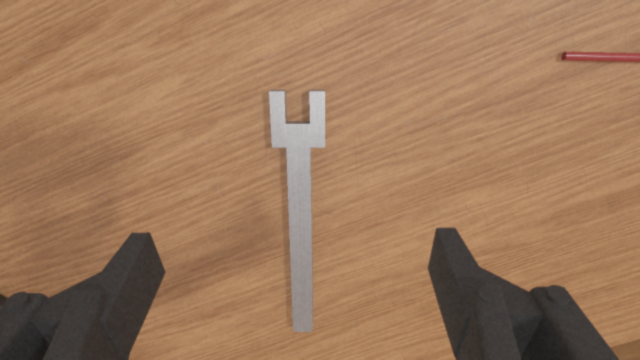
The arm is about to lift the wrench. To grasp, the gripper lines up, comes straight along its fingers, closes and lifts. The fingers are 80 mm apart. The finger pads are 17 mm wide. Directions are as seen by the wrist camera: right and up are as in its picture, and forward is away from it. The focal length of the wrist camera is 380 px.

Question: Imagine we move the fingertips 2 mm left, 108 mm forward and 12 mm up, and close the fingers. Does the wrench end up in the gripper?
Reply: Yes.

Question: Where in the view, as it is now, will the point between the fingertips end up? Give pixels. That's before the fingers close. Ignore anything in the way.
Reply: (302, 195)

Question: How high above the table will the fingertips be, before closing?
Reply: 6 mm

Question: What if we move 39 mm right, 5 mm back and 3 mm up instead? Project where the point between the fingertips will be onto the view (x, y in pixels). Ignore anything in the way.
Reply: (433, 242)

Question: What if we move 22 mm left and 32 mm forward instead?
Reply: (240, 235)
